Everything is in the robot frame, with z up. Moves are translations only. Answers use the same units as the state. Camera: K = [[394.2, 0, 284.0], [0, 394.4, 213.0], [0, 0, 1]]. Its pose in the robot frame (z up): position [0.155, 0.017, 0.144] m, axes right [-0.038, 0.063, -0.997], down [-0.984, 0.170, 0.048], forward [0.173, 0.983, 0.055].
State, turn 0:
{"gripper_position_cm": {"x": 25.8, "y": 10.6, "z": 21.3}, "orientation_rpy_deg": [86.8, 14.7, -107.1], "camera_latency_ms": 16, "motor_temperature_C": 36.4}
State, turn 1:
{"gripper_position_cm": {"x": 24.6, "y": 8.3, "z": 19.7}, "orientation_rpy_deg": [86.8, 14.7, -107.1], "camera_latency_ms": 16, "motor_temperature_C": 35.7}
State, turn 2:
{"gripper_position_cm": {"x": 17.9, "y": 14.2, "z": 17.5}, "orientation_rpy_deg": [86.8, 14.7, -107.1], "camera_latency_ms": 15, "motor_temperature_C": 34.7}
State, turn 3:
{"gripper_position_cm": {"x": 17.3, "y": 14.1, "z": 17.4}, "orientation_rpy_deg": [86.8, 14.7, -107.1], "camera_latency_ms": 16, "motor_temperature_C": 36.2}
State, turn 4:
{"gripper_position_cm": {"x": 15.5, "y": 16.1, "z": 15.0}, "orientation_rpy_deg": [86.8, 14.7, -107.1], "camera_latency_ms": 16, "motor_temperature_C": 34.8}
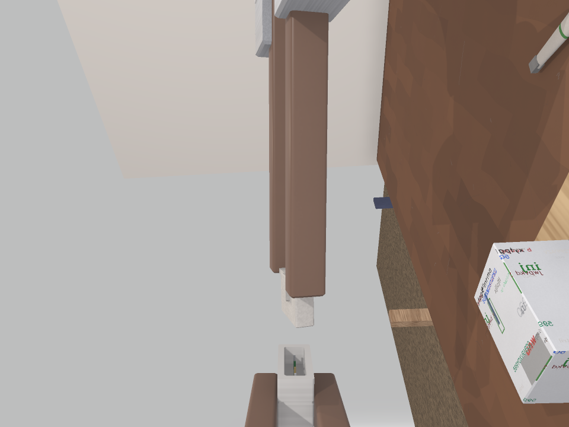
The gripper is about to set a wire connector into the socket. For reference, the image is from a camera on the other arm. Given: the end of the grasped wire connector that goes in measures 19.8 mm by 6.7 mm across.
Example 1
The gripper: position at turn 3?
{"x": 17.3, "y": 14.1, "z": 17.4}
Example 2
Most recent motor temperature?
34.8 C
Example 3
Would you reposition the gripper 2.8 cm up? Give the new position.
{"x": 15.5, "y": 16.1, "z": 17.8}
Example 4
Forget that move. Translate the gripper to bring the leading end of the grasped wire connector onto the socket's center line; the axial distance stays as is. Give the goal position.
{"x": 15.3, "y": 15.3, "z": 15.1}
